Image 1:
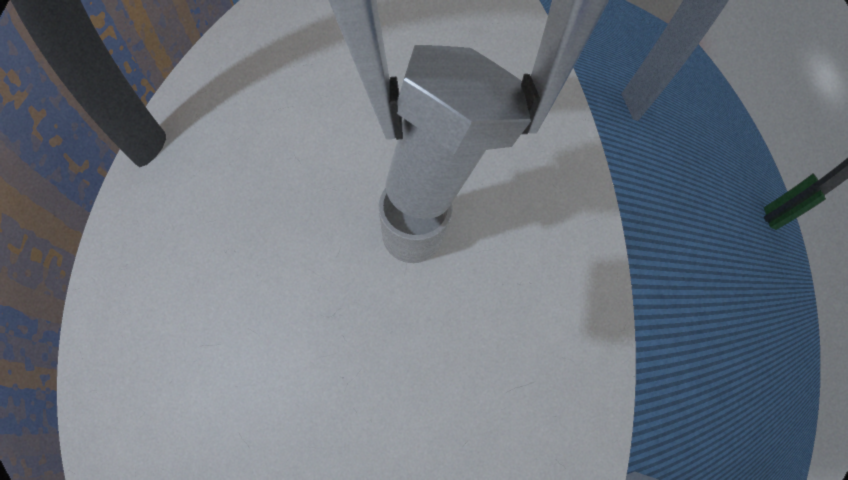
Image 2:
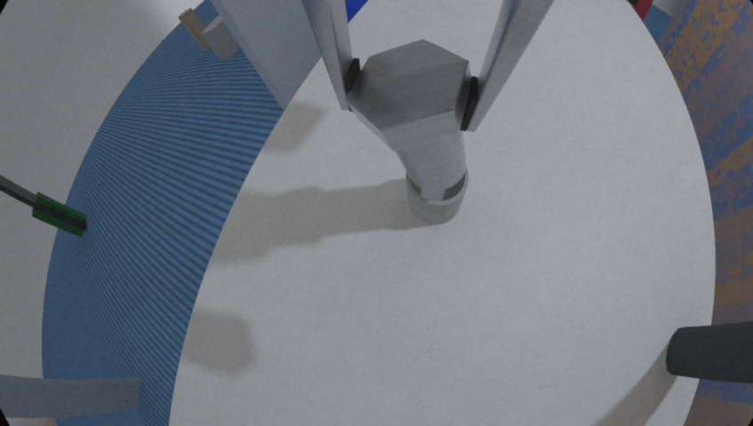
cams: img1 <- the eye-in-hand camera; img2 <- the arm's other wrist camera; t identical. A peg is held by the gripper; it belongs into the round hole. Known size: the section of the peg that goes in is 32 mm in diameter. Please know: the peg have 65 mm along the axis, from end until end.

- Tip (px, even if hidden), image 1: [418, 190]
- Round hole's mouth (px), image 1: [415, 205]
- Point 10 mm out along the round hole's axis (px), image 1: [416, 195]
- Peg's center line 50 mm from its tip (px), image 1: [455, 110]
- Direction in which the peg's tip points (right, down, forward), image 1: [-0.27, 0.42, 0.87]
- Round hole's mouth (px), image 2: [437, 174]
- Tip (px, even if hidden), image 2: [436, 164]
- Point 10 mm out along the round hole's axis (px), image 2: [438, 166]
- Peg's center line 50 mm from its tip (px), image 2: [415, 104]
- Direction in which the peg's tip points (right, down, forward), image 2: [0.34, 0.31, 0.89]
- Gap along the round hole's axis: 12.9 mm
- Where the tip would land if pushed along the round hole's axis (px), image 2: [435, 175]
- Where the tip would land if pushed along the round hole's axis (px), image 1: [417, 203]
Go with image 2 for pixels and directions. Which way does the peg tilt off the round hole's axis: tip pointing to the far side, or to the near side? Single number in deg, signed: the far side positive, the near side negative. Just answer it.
2
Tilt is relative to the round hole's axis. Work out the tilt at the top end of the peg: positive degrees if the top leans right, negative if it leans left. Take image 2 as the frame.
-11°
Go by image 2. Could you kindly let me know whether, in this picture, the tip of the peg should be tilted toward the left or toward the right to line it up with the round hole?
The tip should be tilted toward the left.
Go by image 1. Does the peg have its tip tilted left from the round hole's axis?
Yes
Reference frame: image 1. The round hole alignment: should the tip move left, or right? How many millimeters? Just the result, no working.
Left, 0.7 mm
